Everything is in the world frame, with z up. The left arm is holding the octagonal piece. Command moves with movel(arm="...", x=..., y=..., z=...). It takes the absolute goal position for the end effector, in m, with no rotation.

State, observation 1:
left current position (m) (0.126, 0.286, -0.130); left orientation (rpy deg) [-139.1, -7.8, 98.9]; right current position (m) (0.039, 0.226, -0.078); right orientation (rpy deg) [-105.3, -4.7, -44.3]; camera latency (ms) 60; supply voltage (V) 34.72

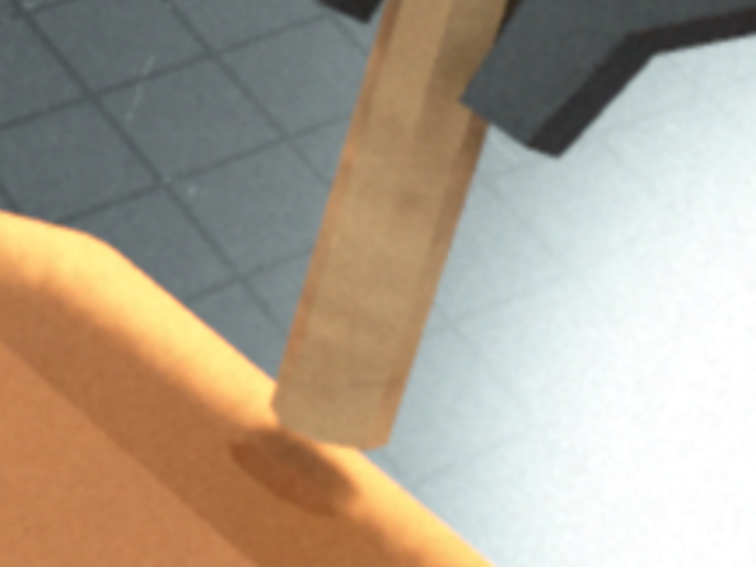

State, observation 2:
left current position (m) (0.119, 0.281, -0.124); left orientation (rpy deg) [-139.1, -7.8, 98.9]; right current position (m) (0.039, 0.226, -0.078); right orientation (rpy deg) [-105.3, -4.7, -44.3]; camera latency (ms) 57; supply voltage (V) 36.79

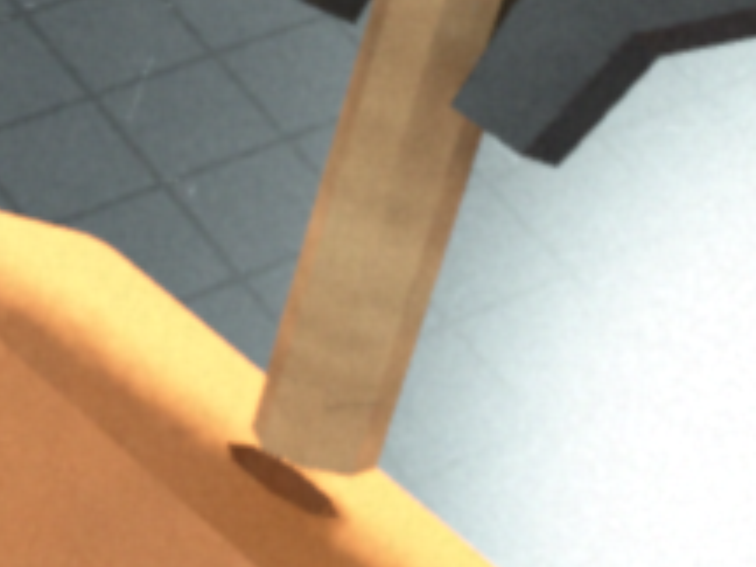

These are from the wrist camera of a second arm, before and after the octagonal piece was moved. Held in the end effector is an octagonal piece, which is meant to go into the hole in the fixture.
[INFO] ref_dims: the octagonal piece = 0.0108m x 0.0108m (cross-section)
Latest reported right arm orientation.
[-105.3, -4.7, -44.3]
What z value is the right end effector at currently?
-0.078
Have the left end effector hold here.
movel(arm="left", x=0.119, y=0.281, z=-0.124)
